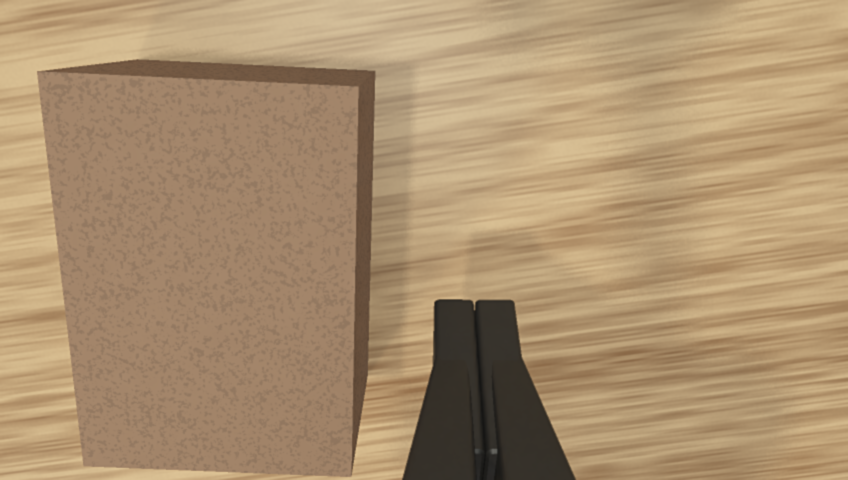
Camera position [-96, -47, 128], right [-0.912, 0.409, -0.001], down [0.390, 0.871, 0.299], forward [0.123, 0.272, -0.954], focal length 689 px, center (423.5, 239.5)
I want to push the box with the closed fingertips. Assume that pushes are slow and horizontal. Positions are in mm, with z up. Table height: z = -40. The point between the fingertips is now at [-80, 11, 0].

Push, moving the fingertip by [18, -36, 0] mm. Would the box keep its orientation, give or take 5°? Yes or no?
No
